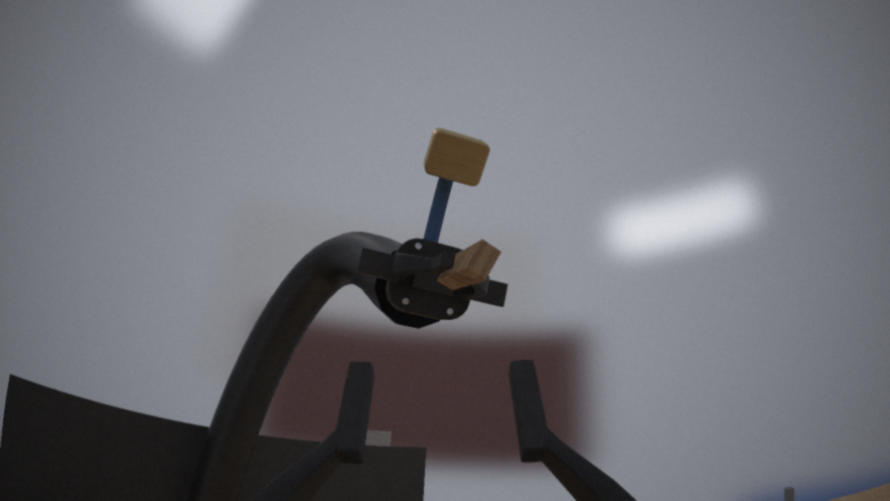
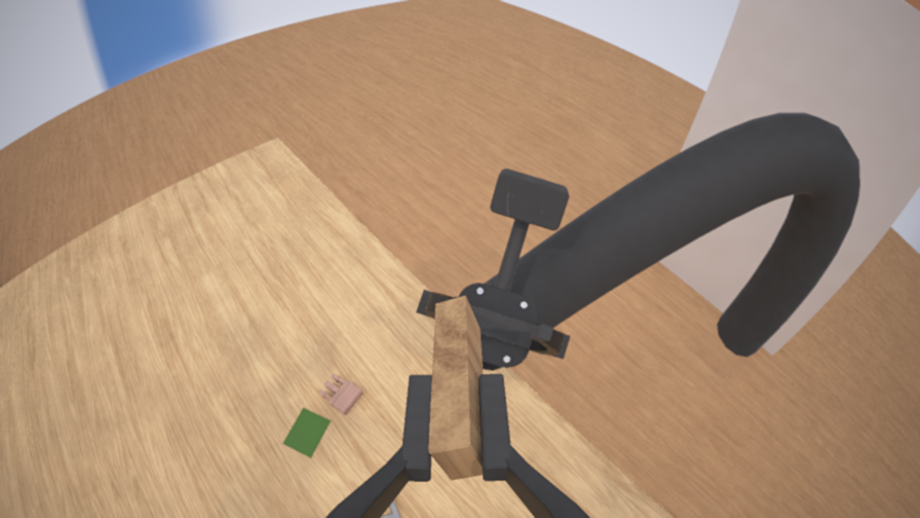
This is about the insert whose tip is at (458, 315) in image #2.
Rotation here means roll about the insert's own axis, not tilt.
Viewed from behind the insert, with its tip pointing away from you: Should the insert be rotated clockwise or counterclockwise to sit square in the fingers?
Clockwise
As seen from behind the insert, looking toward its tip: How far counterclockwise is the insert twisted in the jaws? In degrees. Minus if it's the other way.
19
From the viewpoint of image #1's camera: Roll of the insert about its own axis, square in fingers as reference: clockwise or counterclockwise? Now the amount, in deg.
Clockwise, 19°
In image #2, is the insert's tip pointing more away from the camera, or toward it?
Away
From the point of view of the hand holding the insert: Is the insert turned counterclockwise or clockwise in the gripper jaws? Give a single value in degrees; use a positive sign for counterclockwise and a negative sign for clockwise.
19
